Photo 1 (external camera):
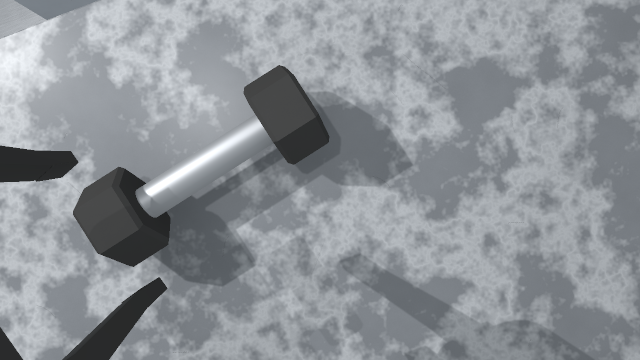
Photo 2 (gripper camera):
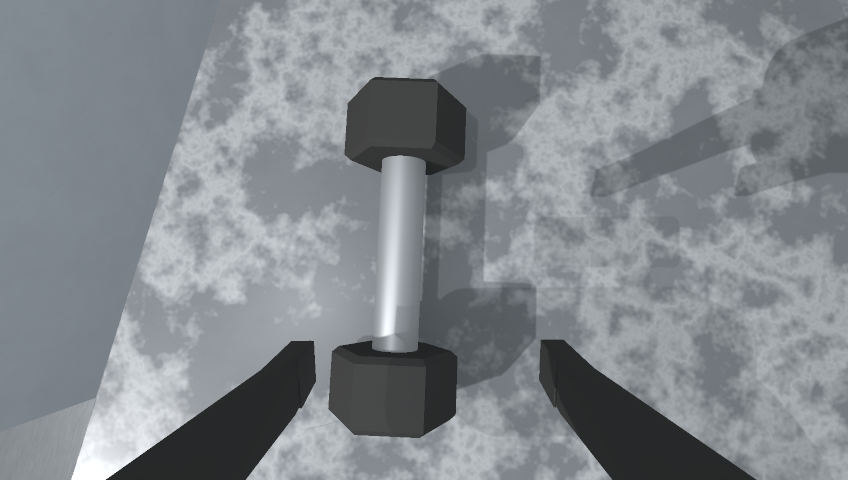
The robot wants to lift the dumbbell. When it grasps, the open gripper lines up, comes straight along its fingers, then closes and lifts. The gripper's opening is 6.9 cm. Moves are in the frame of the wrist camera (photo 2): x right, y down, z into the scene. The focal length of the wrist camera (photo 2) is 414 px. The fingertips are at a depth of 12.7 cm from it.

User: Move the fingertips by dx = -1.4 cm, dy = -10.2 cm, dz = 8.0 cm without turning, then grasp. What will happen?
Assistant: It slips out of the fingers as they lift.

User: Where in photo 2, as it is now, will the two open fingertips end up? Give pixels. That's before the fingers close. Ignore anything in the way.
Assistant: [329, 110] and [466, 109]

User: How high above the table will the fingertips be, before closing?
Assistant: 5.0 cm

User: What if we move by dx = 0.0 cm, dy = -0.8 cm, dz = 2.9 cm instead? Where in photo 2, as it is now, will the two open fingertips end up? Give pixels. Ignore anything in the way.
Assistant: [335, 318] and [518, 317]

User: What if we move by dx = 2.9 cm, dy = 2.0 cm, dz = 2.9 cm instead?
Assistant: [413, 392] and [596, 391]

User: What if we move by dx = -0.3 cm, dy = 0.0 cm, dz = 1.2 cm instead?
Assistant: [314, 351] and [520, 349]

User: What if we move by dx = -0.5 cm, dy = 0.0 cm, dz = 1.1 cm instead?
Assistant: [307, 351] and [513, 350]

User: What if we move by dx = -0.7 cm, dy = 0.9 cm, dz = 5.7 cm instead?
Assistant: [332, 344] and [487, 343]

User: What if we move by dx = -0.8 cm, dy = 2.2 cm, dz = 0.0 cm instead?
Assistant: [289, 432] and [513, 431]

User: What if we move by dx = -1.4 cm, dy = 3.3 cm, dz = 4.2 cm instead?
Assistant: [307, 411] and [476, 410]

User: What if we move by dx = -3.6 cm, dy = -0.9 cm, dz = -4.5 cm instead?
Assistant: [74, 384] and [420, 382]
